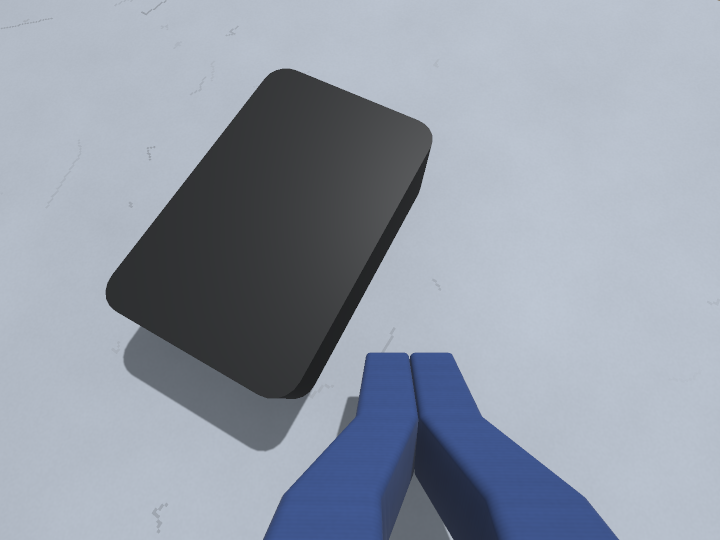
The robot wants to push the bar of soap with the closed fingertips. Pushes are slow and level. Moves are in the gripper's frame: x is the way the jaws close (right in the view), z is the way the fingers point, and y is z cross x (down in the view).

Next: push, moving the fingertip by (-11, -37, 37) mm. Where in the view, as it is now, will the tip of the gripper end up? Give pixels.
(363, 191)

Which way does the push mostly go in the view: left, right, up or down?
up

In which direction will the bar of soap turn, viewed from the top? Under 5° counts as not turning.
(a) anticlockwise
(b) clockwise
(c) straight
a

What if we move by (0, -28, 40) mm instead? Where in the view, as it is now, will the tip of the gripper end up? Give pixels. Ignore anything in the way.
(399, 217)

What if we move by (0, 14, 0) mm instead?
(404, 425)

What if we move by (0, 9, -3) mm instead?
(406, 418)

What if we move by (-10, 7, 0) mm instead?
(363, 404)
